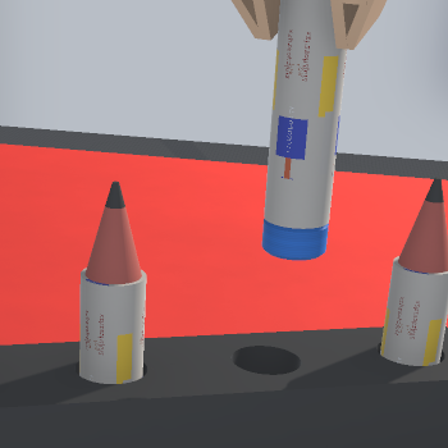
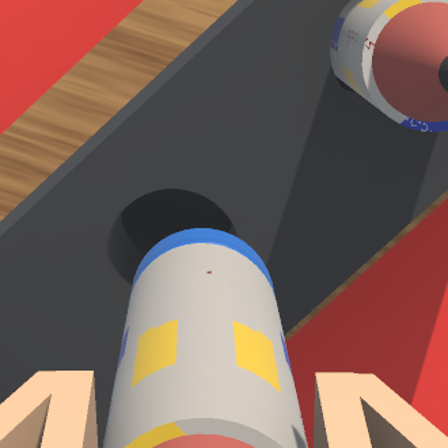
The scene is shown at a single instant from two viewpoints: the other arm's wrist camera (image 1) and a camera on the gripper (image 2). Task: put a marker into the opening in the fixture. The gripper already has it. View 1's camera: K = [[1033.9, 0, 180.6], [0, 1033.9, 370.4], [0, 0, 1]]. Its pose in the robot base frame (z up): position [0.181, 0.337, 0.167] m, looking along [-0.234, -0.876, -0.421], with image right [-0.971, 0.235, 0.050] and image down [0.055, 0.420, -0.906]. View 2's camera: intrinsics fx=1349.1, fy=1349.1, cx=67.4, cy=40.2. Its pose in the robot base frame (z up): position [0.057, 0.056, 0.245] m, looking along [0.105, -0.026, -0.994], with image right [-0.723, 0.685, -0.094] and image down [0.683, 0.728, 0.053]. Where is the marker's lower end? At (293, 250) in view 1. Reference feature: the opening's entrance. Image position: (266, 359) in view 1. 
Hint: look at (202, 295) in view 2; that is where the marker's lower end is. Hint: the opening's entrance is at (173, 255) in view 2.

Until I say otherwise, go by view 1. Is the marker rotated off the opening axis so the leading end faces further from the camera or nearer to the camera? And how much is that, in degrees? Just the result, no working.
further, 1°
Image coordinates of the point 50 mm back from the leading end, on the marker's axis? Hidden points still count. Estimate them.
(310, 60)
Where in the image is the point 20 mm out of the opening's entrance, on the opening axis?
(272, 293)
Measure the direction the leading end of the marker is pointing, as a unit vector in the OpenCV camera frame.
[-0.04, 0.90, 0.44]
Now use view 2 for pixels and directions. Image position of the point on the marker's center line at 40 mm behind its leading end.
(204, 409)
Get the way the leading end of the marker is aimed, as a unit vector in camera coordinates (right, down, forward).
[0.09, -0.08, 0.99]
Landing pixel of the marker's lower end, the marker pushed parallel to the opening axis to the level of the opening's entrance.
(201, 242)
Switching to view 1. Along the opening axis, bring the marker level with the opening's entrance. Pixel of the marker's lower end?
(282, 360)
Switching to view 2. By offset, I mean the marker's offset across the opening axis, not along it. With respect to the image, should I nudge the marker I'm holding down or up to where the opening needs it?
down
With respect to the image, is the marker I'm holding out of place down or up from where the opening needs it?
up
